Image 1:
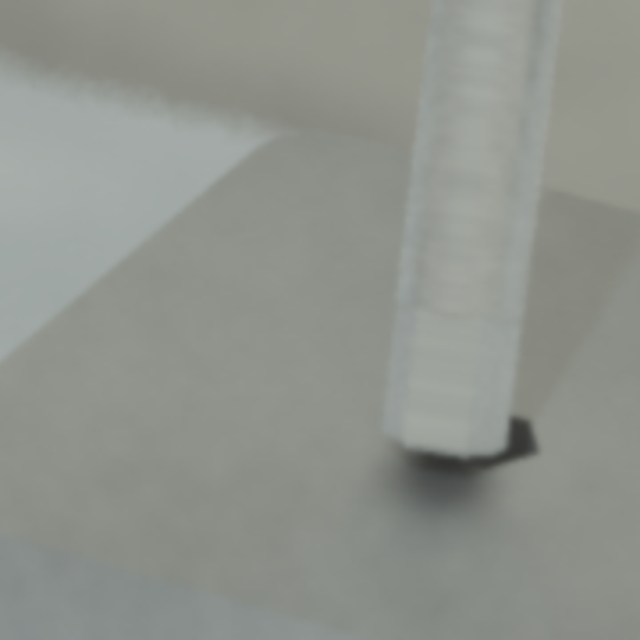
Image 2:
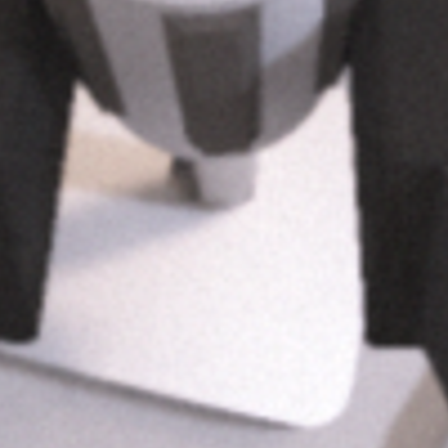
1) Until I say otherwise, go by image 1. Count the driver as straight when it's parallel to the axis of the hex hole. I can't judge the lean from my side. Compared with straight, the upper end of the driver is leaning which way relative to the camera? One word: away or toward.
away

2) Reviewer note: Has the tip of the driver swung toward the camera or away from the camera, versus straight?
The tip has swung 20° toward the camera.

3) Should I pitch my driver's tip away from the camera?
Yes.

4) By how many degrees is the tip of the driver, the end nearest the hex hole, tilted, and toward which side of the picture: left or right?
2° to the left

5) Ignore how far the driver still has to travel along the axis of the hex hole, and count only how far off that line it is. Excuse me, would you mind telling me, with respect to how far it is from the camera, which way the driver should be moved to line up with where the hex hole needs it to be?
Farther from the camera

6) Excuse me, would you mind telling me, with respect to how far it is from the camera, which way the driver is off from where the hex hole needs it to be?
Too near the camera

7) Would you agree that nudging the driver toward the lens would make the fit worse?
Yes

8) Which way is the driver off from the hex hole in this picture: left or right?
left

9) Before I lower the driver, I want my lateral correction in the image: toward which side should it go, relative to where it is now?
The right.
